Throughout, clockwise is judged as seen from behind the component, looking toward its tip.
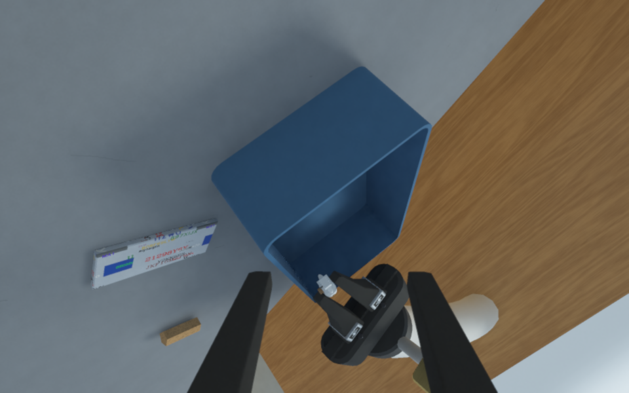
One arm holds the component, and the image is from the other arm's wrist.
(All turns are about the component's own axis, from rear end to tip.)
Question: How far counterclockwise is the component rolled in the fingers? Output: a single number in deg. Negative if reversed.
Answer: 14
